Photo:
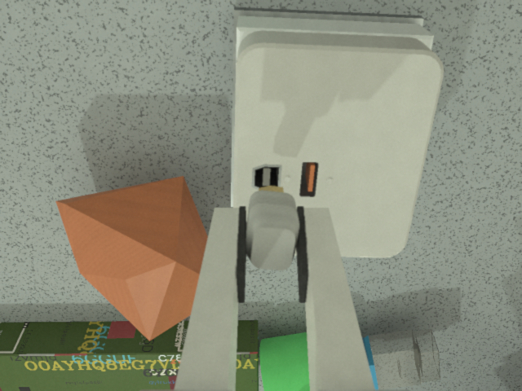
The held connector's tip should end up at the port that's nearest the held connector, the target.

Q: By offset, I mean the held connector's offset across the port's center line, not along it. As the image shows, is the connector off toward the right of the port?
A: Yes

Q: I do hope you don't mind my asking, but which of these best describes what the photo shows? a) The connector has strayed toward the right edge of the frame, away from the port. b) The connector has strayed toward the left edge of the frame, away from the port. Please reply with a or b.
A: a

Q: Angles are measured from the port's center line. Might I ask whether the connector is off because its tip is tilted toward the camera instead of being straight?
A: No

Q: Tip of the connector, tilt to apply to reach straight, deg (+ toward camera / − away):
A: 7°

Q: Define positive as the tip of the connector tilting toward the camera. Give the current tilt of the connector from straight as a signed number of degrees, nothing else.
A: -7

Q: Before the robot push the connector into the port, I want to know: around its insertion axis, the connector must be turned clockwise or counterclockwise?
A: Counterclockwise

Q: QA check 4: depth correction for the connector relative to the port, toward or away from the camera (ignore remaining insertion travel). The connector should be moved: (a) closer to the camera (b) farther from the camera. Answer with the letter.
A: a

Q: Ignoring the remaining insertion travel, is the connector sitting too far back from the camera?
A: Yes.

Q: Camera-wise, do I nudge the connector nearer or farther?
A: nearer
